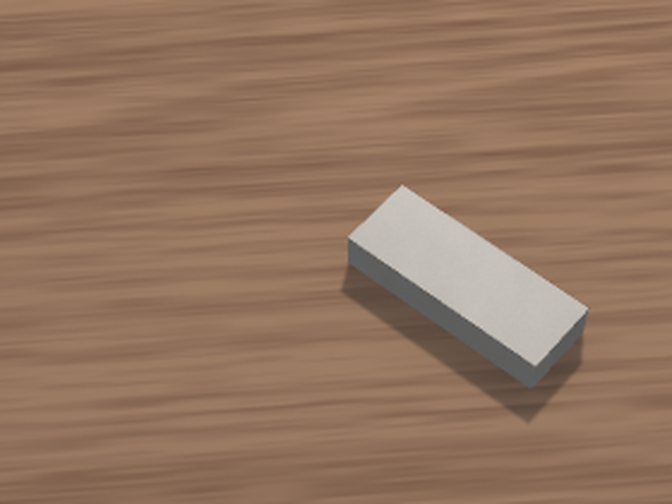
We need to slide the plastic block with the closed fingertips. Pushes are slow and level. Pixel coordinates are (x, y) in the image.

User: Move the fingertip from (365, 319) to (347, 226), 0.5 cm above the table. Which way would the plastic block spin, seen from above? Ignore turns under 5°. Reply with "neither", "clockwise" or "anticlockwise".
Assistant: clockwise
